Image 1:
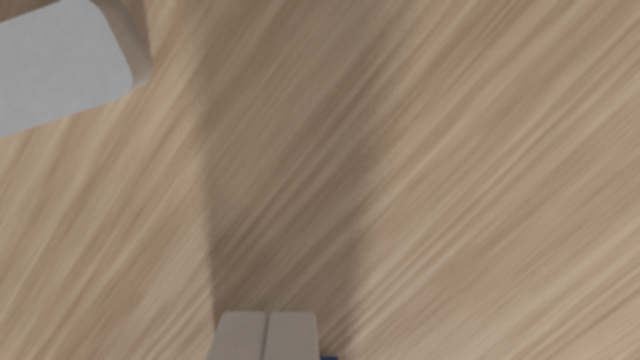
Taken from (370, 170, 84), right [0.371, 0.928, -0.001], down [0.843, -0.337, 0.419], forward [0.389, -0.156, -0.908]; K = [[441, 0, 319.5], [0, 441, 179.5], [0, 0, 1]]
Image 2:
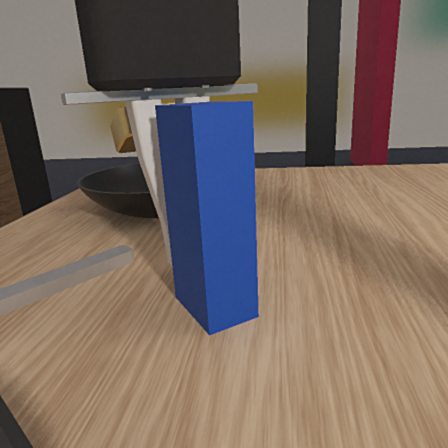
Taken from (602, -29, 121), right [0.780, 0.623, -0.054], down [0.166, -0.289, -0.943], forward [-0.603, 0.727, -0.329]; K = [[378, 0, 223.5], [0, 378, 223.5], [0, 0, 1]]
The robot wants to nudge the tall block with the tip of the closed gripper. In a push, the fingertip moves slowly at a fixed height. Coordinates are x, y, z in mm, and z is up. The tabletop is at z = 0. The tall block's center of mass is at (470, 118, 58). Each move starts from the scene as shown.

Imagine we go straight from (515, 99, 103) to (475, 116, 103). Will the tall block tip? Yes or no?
Yes

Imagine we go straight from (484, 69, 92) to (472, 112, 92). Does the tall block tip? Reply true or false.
true
